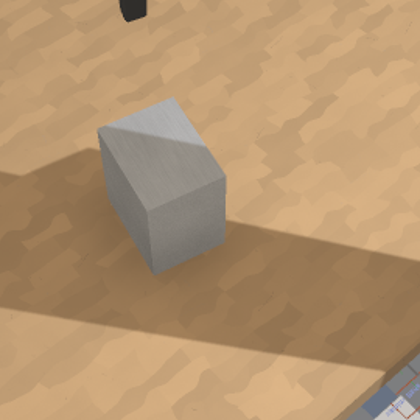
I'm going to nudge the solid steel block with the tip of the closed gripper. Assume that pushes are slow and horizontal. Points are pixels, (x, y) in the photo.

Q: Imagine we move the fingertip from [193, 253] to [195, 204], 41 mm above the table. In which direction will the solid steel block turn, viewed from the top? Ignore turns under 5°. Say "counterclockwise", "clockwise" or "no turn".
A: counterclockwise
